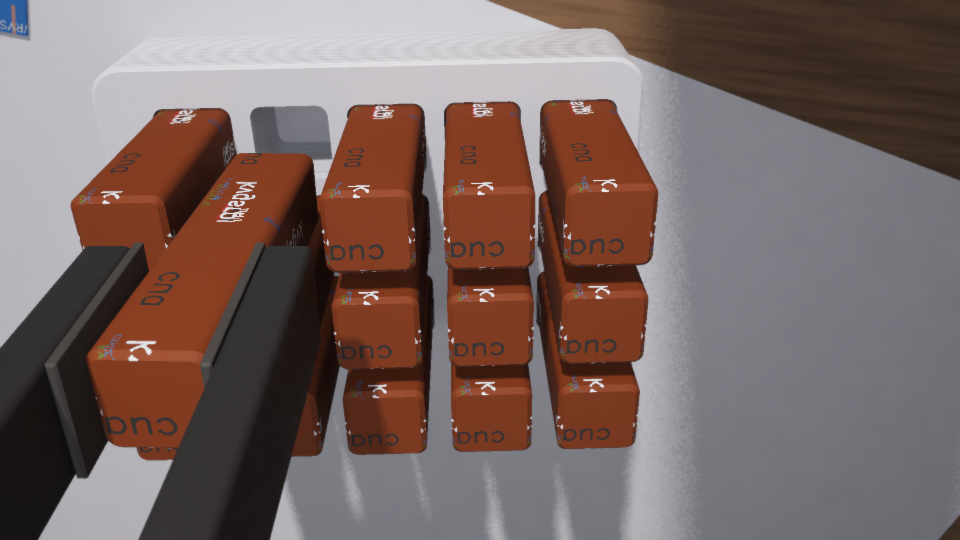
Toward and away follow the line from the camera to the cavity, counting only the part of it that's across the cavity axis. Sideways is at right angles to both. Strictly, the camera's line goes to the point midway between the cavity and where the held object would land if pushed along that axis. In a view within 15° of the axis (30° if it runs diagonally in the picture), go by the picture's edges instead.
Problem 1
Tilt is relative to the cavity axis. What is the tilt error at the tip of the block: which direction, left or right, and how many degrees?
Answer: Right, 2°

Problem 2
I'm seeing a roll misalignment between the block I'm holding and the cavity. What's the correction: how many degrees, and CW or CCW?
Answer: 2° CCW

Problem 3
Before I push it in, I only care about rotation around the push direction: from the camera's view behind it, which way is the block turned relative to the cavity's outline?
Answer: Clockwise

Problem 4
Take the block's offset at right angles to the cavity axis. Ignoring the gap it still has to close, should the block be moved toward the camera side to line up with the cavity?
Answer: Yes

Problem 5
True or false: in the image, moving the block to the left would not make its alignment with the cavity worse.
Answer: True

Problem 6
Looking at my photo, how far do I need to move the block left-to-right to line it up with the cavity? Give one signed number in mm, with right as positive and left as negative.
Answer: -1.3 mm
